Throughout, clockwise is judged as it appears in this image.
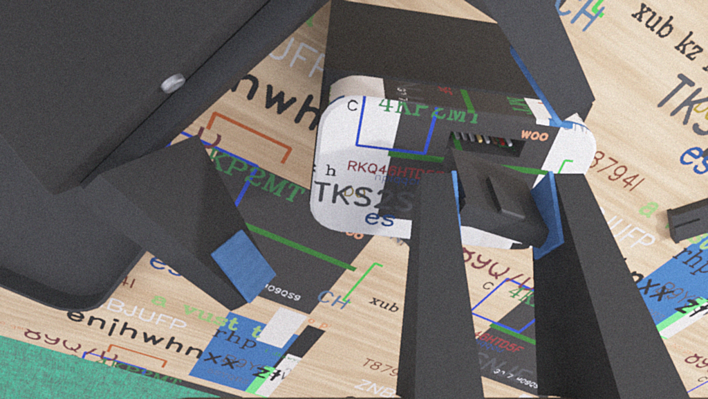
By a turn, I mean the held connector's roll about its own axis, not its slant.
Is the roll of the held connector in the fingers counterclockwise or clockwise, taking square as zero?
Clockwise
